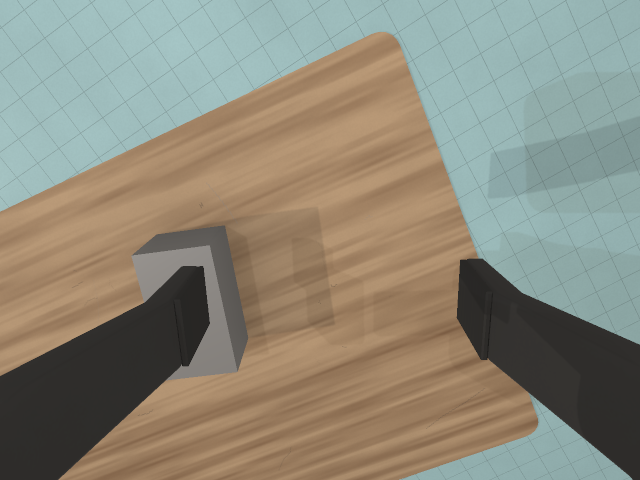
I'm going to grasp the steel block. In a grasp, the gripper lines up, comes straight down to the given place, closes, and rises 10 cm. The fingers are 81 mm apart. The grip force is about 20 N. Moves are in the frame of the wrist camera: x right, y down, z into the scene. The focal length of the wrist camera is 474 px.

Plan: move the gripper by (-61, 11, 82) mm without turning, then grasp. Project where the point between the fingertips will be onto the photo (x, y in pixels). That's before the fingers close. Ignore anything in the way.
(205, 296)

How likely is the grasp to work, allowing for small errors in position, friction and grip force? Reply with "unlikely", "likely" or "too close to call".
likely

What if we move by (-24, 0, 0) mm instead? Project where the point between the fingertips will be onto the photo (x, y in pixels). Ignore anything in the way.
(257, 292)

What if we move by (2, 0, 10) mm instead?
(337, 290)
